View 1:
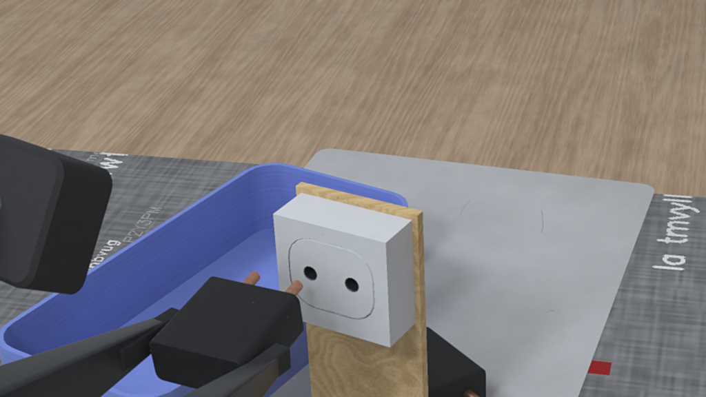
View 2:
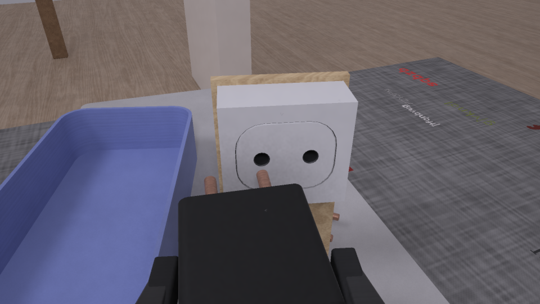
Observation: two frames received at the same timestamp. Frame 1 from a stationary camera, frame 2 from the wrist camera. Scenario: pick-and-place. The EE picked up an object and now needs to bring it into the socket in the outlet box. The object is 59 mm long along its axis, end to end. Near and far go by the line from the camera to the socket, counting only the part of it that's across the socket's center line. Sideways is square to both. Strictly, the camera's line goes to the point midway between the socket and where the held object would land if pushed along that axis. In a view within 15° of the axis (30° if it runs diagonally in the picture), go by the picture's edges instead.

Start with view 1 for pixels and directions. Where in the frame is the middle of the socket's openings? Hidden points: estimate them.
(330, 279)
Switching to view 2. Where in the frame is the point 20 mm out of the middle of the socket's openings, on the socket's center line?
(294, 190)
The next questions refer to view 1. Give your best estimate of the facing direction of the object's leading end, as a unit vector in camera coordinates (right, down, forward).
[0.44, -0.51, 0.73]
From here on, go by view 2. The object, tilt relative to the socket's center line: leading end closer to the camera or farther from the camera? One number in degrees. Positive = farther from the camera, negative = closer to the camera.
-6
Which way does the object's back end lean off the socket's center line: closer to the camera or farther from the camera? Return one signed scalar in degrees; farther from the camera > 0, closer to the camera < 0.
+6
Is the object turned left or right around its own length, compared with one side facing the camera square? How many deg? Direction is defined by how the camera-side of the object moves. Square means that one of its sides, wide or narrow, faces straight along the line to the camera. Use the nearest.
right, 5°
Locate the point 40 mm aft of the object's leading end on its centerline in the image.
(253, 269)
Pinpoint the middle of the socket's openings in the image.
(286, 158)
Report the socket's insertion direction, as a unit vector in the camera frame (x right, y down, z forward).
[-0.11, -0.53, 0.84]
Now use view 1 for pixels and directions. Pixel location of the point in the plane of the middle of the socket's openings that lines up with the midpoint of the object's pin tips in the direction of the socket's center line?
(289, 270)
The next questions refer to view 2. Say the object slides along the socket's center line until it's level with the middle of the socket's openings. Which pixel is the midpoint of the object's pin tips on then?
(235, 163)
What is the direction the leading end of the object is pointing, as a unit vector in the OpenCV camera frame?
[-0.19, -0.61, 0.77]
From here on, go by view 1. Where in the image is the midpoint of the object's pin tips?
(277, 279)
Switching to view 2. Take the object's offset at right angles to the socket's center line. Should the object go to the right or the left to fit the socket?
It should go to the right.
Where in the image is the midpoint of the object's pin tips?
(236, 176)
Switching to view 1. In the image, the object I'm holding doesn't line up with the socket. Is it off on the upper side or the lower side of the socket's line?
upper
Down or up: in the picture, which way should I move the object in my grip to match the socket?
down
